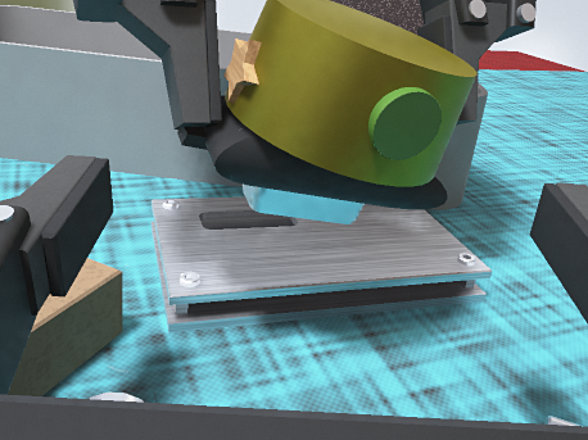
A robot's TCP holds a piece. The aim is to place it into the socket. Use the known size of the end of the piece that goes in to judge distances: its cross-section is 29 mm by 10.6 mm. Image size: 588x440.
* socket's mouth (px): x=248, y=219
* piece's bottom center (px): x=298, y=206
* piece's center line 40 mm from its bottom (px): x=365, y=52
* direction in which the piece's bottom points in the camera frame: [-0.35, 0.85, 0.40]
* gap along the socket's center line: 22.3 mm
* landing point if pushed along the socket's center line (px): x=289, y=285
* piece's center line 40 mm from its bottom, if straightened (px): x=319, y=40
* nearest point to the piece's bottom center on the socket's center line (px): x=254, y=152
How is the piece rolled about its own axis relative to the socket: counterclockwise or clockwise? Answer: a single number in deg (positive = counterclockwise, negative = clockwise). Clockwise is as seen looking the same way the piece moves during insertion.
3
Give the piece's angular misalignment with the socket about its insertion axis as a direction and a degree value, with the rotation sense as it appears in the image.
anticlockwise 3 deg
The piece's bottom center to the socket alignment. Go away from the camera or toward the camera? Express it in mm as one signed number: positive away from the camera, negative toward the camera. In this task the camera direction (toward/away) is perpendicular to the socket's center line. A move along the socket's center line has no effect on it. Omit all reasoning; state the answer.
34.5
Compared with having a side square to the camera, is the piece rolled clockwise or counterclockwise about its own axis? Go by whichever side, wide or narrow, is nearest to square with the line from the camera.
counterclockwise
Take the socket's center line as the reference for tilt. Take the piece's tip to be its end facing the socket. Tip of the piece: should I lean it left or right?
Right.
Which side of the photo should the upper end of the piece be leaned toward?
The left.
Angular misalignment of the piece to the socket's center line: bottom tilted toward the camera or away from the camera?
away
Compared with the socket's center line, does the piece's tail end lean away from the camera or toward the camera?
toward
